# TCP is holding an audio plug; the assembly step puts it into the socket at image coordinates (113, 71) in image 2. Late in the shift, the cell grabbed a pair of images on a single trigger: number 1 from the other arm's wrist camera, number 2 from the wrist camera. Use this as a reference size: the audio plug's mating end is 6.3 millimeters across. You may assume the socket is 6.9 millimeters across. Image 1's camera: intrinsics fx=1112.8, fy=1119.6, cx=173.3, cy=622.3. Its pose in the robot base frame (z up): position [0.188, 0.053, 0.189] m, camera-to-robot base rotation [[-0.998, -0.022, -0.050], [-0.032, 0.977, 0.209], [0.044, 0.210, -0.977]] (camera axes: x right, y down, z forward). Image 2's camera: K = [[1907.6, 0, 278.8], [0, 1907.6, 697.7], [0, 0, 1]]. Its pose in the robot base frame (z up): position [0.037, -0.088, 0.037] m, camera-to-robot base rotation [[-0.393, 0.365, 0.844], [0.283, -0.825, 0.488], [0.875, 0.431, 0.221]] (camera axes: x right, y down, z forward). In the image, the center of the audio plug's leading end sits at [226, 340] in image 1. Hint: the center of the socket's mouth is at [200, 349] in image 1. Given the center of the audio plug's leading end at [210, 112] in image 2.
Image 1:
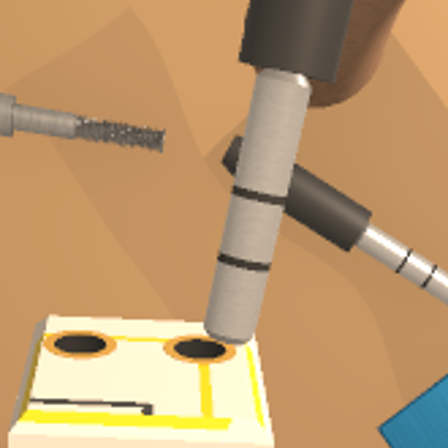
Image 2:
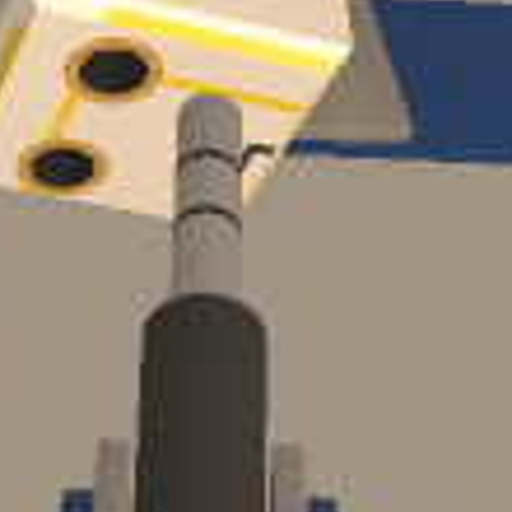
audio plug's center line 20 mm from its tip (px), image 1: [264, 167]
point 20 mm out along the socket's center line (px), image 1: [210, 191]
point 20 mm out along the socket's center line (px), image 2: [127, 244]
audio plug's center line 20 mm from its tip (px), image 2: [206, 258]
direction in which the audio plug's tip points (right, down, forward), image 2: [0.00, -0.84, 0.55]
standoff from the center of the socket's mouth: 5 mm
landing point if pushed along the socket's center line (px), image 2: [206, 71]
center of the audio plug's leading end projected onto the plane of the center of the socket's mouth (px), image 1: [223, 377]

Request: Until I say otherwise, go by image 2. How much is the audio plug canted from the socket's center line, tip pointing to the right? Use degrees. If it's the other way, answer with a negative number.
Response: 5

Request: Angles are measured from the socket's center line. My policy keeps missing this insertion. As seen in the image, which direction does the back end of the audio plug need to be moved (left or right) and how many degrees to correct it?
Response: Right, 5 degrees

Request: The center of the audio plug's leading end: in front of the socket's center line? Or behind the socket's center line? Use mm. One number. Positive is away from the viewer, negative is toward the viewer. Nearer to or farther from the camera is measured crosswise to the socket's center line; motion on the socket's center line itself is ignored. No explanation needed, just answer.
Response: 1

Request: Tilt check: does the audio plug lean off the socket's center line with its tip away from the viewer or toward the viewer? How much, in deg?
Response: 12° away

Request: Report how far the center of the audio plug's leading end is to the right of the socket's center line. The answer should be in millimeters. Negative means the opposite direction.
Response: 9

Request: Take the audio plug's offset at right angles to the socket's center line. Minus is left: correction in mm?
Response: -9 mm

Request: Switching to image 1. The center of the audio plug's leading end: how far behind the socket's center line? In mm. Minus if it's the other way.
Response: -9

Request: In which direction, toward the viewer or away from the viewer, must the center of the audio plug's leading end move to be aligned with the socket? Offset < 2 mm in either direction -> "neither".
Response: away

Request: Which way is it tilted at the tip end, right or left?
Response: left

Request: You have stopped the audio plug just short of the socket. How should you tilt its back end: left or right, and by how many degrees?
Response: Left, 8°

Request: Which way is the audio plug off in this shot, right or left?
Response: It's off to the right.

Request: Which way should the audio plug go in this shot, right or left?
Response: It should go left.
